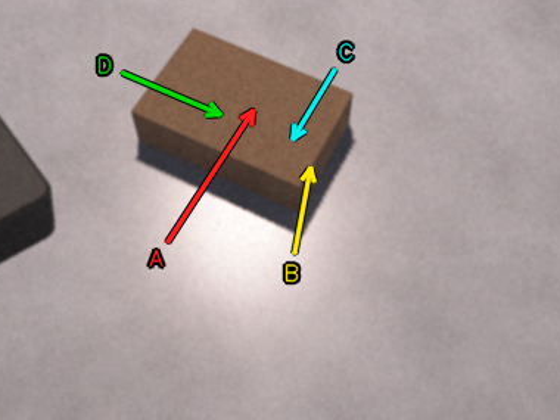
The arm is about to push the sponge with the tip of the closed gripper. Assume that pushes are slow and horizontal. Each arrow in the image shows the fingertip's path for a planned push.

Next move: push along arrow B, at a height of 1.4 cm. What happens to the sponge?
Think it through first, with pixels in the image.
The push goes from (294, 252) to (310, 168).
In the image, it goes mostly up.
The center of mass is at (243, 116).
The push's line passes right of the center of mass.
Pushing up, right of the center of mass, turns it counterclockwise.
Answer: It slides, and turns counterclockwise by about 20° (seen from above).
